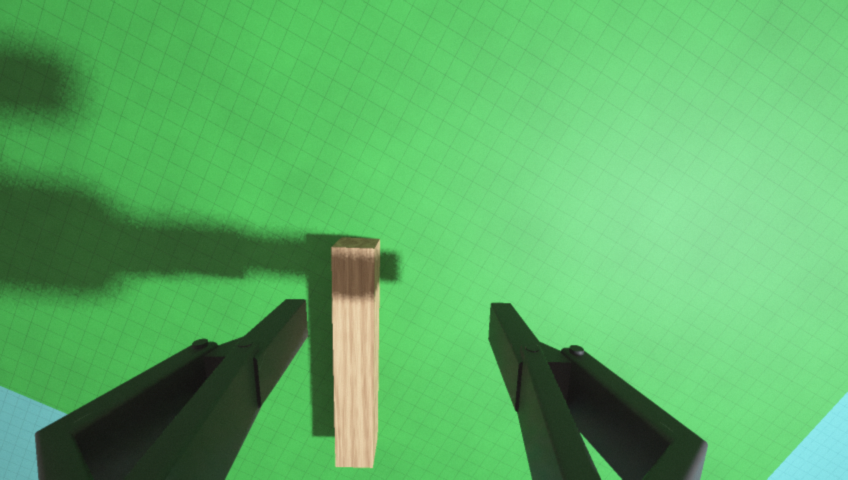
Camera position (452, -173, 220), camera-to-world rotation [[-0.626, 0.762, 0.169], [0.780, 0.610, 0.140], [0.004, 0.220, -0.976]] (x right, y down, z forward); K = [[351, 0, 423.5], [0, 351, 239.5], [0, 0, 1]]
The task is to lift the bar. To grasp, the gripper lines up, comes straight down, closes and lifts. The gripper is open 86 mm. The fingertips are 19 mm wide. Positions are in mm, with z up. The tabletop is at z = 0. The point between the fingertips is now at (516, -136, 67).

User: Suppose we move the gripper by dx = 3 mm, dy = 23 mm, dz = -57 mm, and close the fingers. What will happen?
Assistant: A finger hits the bar on the way in.

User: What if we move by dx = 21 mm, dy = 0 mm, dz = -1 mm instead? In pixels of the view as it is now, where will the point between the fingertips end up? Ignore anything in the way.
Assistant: (371, 350)

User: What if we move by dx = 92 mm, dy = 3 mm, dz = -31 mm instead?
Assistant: (312, 410)
